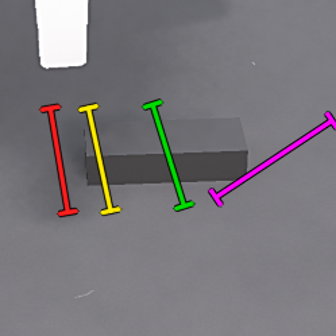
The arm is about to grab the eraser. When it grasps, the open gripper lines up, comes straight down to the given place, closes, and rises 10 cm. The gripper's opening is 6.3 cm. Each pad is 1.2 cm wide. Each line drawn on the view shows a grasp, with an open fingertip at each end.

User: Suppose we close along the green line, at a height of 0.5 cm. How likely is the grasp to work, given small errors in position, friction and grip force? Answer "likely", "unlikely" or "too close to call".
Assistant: likely
